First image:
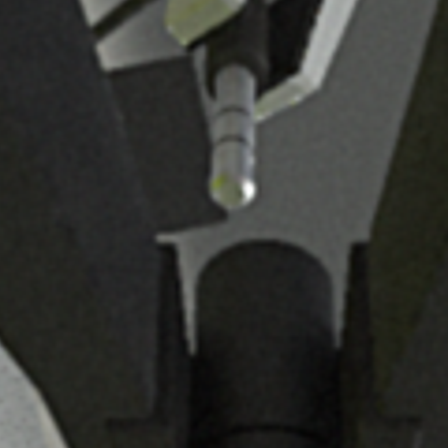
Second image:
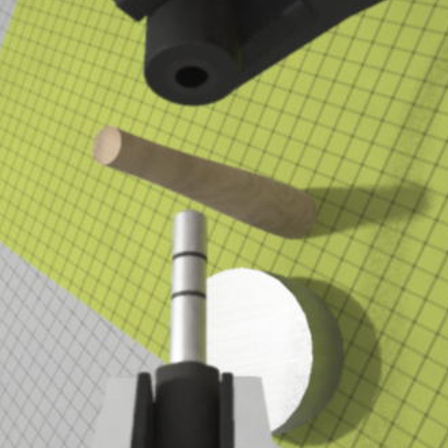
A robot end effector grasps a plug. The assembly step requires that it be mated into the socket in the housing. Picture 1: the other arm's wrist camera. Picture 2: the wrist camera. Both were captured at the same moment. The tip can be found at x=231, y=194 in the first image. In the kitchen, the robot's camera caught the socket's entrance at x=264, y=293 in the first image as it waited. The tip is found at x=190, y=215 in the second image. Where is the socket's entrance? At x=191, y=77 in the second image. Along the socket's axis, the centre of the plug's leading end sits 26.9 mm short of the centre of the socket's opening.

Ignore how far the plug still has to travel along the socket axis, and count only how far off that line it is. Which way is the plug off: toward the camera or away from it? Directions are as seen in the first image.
Away from the camera, 4.4 mm.

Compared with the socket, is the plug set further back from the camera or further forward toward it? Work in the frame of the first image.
Further back
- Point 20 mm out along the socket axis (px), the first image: x=263, y=199
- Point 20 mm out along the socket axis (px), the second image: x=190, y=165

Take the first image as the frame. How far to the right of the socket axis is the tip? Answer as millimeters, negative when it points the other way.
-4.7

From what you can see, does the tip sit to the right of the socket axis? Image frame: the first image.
No
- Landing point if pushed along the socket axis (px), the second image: x=192, y=98
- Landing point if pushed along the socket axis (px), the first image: x=230, y=317
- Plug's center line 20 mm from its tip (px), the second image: x=188, y=315
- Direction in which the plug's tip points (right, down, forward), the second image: [0.00, -0.91, 0.41]

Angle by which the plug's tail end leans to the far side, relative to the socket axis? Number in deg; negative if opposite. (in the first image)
-1

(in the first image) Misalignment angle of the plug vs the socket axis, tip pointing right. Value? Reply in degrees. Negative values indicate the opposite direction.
-1
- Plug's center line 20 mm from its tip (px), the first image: x=234, y=115
